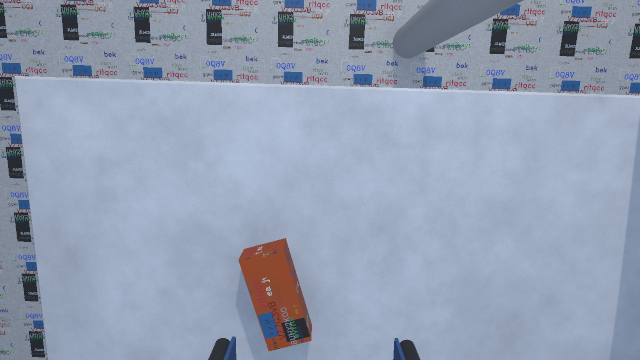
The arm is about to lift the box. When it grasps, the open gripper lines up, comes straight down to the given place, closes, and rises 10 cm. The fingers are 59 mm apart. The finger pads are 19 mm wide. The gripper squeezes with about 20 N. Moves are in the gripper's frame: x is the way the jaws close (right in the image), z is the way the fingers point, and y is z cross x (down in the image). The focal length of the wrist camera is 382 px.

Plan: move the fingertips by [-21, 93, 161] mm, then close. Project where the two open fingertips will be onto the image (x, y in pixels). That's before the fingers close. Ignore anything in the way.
[254, 332] and [325, 332]

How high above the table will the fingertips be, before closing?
9 mm

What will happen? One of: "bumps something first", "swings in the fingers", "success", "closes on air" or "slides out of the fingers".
success
